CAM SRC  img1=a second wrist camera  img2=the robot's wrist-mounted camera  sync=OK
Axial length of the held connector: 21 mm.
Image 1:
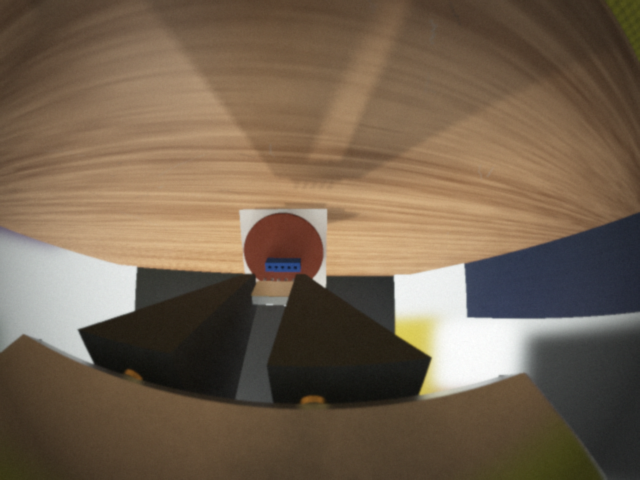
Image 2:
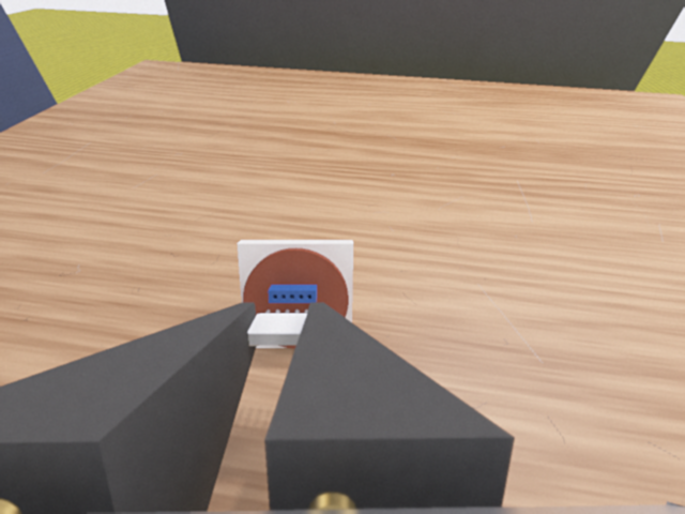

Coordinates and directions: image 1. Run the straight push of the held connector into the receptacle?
Yes. It's lined up and straight, so guide it straight in.
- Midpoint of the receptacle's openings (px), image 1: (282, 267)
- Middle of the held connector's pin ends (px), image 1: (279, 279)
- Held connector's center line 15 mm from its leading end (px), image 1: (274, 294)
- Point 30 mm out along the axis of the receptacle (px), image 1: (274, 294)
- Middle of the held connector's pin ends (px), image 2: (287, 311)
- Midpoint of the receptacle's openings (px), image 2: (292, 296)
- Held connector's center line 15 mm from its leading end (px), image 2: (281, 330)
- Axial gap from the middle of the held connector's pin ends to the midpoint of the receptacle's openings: 14.5 mm
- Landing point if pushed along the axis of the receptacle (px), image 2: (292, 297)
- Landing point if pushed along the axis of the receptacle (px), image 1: (282, 267)
